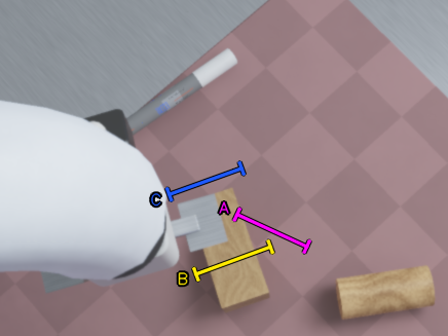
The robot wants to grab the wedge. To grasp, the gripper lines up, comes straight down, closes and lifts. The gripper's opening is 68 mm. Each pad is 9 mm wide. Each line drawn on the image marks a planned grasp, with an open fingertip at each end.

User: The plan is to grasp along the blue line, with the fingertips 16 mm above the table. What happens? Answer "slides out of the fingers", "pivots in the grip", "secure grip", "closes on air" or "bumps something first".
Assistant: closes on air
